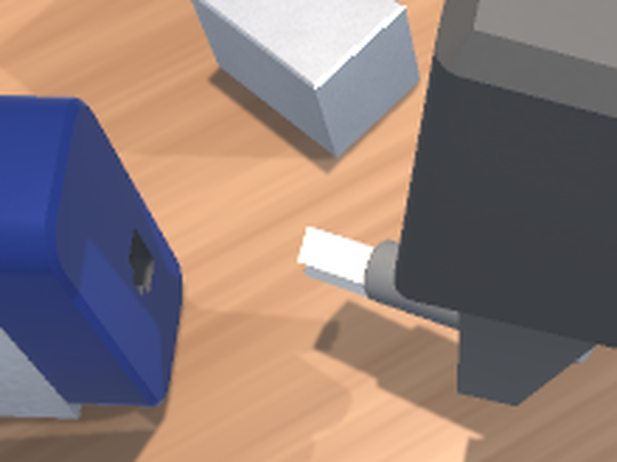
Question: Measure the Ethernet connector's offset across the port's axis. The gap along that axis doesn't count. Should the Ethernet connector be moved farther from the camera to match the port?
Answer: No
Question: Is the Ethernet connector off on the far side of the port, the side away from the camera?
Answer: Yes
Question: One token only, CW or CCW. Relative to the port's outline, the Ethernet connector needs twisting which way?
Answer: CW
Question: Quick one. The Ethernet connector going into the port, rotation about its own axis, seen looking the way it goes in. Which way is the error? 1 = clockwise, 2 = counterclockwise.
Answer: 2
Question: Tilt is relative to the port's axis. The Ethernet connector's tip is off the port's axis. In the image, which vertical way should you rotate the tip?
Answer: Down
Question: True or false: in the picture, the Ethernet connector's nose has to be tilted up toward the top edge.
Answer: False
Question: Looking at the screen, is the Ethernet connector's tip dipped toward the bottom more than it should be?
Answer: No
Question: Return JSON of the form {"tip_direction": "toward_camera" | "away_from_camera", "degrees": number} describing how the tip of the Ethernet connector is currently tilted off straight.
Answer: {"tip_direction": "away_from_camera", "degrees": 20}
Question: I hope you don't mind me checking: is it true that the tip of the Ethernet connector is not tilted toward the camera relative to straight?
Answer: Yes
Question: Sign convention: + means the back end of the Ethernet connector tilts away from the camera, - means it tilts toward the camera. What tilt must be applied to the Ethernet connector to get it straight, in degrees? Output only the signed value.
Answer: +20
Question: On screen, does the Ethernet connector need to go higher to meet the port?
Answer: No
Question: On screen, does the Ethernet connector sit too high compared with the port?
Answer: Yes
